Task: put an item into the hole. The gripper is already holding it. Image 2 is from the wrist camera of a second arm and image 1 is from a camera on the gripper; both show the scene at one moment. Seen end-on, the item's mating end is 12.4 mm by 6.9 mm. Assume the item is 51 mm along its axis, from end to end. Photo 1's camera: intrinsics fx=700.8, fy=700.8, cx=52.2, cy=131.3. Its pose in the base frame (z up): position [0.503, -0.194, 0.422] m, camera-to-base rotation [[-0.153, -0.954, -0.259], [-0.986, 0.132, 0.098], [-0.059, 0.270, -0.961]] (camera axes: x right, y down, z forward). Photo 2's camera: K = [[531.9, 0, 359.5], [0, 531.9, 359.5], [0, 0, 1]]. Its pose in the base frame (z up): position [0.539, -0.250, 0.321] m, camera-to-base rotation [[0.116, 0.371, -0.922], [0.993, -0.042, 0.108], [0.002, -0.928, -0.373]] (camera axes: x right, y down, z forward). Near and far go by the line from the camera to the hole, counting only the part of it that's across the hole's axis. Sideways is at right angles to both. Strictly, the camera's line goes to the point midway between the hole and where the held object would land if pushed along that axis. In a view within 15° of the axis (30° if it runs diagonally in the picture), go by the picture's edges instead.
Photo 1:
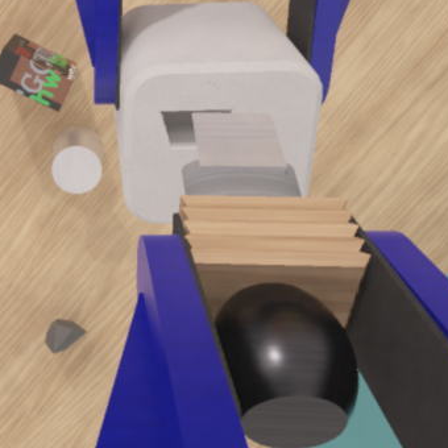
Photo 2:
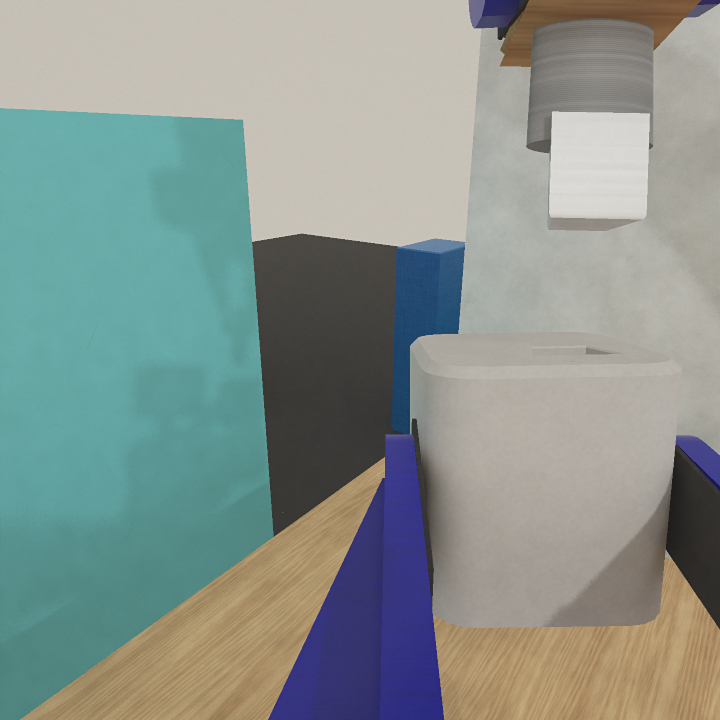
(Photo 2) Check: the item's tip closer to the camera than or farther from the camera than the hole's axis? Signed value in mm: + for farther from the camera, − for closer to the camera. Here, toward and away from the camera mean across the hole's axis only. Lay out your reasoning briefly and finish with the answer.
Photo 2: tip at (586, 224), hole at (567, 350)
Photo 1: tip at (228, 129), hole at (195, 129)
Let g be the gap along the axis, d the offset away from photo 2's camera, and s the offset to the right in photo 2
s ≈ 1.6 mm
In photo 2 it looks 16.9 mm out along the axis: 0.99 g + 0.16 d = 16.9
In photo 1 it looks 5.0 mm across the axis (right is positive): -0.65 d - 0.76 s = 5.0
Solving: g = 18.6 mm, d = -9.6 mm
Answer: -9.6

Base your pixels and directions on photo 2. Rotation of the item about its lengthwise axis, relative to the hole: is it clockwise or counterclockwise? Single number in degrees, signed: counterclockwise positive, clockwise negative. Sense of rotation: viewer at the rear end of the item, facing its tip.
-1

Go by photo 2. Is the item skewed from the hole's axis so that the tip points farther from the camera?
no

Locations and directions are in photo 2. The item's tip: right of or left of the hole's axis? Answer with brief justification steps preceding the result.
Tip at (586, 224), hole at (567, 350)
Gap along the axis ≈ 18.7 mm
Pushed straight in, it lands at (579, 361)
Its miss has a component of 11.7 px right
Scale that way ≈ 7.2 px/mm
Offset = 11.7 / 7.2 = 1.6 mm
Answer: right
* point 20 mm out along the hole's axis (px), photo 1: (213, 183)
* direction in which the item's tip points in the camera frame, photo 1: [0.07, -0.60, 0.80]
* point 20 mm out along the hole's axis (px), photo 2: (574, 219)
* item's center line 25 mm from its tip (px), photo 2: (592, 37)
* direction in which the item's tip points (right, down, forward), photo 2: [-0.03, 1.00, 0.01]
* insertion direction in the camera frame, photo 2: [0.02, 0.98, 0.18]
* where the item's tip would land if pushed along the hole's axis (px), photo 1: (208, 84)

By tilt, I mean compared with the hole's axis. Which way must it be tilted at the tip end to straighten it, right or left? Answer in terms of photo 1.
left

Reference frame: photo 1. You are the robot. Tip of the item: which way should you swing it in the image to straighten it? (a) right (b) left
b

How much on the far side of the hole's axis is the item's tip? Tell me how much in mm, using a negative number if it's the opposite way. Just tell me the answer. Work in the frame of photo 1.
-8.0

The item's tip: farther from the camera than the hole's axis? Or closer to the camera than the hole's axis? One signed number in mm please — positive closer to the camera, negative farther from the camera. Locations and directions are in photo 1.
8.0

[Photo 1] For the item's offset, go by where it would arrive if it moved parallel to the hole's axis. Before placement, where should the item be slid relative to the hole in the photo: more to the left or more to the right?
It should be slid more to the left.

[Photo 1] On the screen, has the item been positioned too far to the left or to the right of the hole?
It has been positioned too far to the right.
